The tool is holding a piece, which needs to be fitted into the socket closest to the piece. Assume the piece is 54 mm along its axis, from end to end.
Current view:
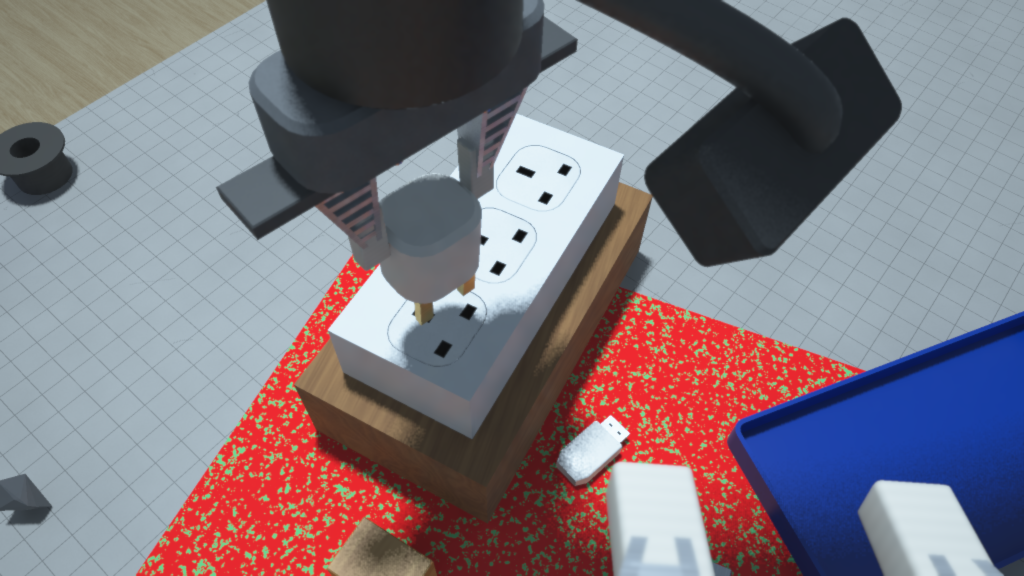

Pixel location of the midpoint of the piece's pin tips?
(431, 289)
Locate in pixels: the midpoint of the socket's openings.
(437, 321)
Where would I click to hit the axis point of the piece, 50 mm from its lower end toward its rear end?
(428, 215)
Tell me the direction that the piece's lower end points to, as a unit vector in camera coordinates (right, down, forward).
[-0.07, 0.54, 0.84]
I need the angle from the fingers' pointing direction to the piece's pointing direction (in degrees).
4 deg
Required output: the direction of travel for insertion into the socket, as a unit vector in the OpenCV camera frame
[-0.01, 0.56, 0.83]
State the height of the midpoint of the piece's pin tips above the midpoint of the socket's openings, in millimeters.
25.0 mm
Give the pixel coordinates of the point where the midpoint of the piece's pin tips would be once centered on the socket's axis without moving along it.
(433, 289)
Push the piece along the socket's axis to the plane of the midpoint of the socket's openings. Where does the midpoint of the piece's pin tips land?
(435, 320)
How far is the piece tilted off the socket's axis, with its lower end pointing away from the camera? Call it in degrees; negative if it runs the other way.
2
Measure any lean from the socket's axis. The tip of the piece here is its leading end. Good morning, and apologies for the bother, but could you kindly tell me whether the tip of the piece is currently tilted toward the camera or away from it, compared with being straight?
Away
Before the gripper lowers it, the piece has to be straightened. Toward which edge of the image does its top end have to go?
Left
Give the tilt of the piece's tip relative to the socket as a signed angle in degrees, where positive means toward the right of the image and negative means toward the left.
-3°
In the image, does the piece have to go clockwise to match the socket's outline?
No.
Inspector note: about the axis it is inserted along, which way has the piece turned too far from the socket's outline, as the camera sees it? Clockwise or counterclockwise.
clockwise
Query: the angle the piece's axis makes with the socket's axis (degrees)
4 deg
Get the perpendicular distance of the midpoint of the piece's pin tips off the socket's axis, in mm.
1.0 mm
